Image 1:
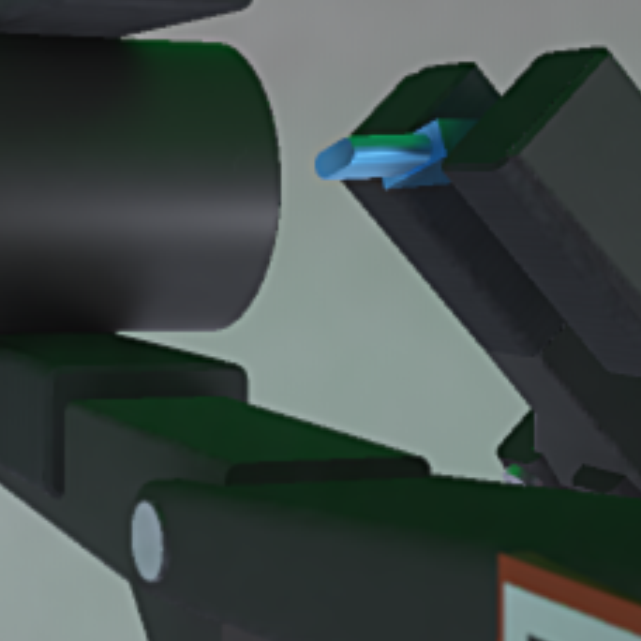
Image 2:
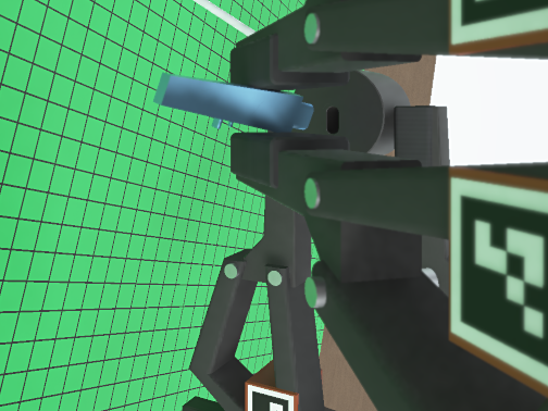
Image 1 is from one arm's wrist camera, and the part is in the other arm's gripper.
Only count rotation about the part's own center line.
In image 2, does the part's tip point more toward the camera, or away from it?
Away
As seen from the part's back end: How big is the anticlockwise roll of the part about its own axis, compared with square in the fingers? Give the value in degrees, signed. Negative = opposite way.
-19
